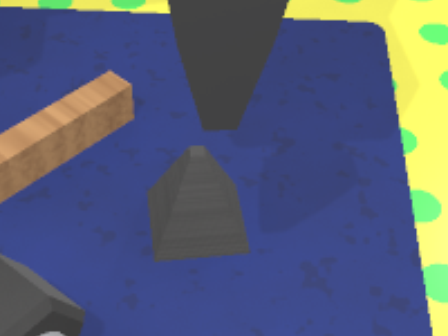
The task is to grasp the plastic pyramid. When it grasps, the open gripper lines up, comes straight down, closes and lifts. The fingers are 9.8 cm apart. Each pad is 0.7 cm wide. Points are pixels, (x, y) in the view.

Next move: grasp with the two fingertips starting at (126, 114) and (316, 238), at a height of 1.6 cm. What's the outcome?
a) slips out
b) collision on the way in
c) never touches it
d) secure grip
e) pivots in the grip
a
